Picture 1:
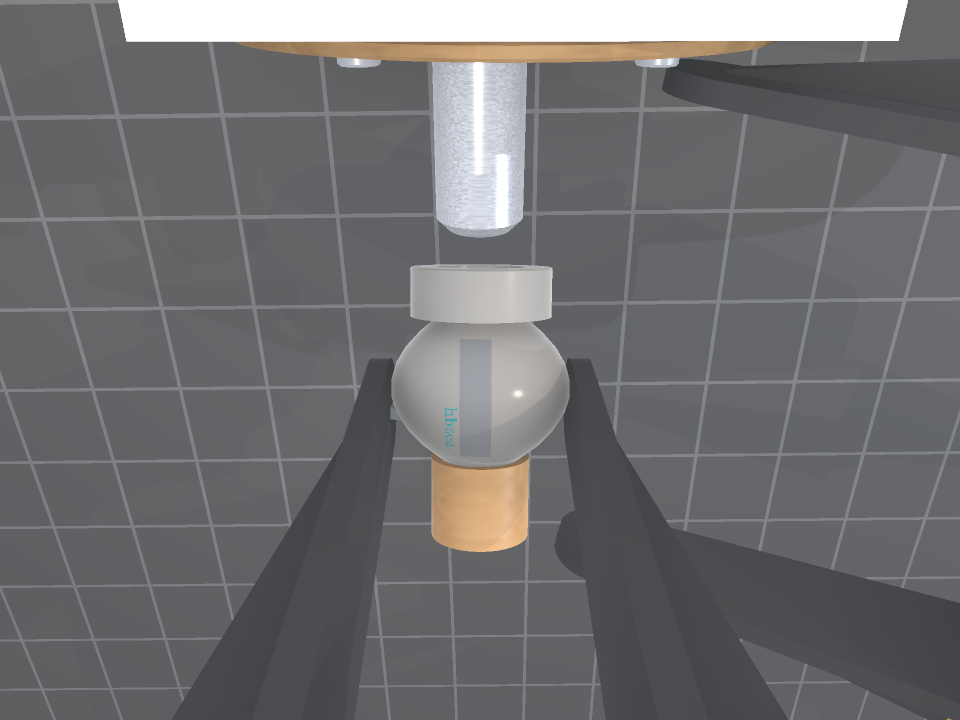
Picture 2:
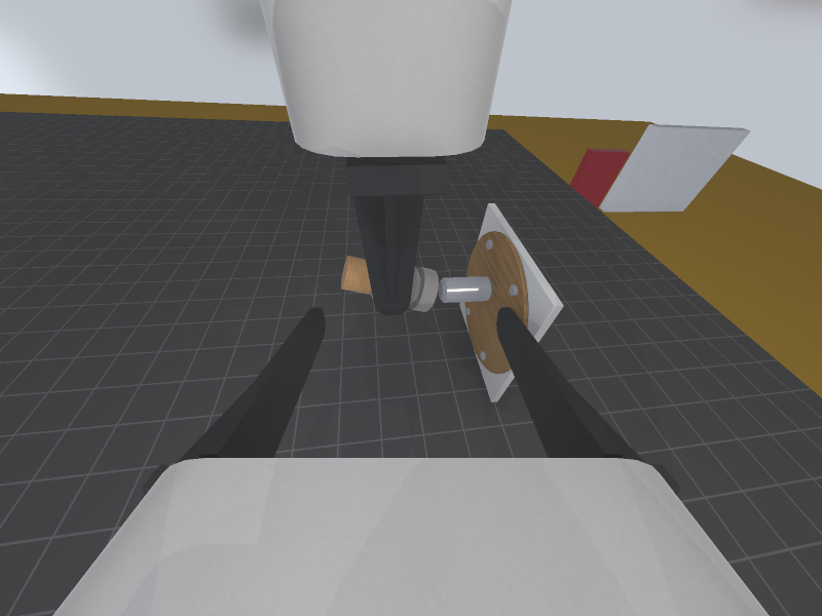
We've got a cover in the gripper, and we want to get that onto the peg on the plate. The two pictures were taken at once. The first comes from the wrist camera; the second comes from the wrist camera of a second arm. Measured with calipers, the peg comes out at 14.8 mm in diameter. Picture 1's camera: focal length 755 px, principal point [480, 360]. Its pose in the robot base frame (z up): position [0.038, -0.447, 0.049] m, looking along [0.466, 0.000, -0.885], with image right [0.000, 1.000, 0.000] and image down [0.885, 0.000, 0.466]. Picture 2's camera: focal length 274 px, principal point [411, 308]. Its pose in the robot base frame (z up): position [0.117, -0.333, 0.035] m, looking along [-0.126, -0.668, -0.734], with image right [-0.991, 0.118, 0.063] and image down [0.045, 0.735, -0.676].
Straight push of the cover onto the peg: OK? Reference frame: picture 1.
Not yet. Tilt the cover's rear end 19° away from the camera, pivoting on its leading end. Then slide it straight on.
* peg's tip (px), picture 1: [479, 227]
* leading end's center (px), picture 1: [481, 266]
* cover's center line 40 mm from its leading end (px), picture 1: [479, 484]
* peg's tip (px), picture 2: [440, 290]
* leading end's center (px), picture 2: [428, 291]
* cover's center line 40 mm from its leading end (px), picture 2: [361, 276]
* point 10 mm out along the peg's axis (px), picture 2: [423, 291]
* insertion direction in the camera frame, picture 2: [0.99, -0.04, 0.13]
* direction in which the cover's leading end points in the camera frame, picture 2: [0.92, 0.18, 0.35]
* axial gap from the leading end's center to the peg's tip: 7.1 mm
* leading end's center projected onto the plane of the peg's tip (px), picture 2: [440, 290]
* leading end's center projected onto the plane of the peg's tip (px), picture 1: [481, 227]
